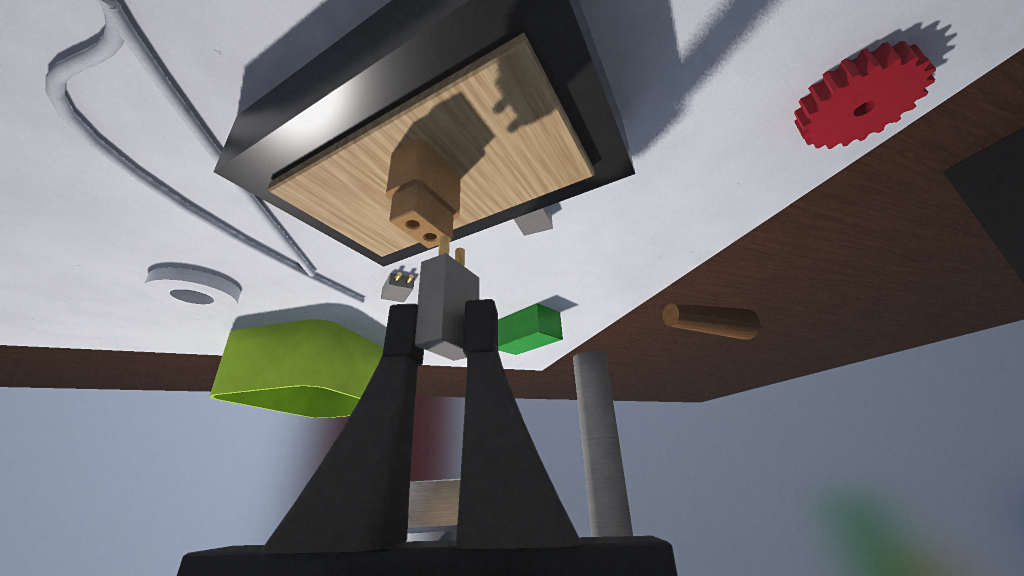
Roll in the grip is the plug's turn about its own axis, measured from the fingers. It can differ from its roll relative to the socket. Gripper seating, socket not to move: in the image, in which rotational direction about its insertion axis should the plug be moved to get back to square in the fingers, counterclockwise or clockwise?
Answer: Clockwise

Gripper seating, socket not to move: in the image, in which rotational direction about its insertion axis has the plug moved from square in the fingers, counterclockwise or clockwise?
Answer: Counterclockwise

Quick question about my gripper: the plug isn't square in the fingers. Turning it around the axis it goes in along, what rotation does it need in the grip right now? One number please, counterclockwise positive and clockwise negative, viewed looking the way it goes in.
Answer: -24°

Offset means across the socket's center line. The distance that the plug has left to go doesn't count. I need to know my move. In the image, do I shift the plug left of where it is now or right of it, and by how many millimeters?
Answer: Left of it, 9.6 mm
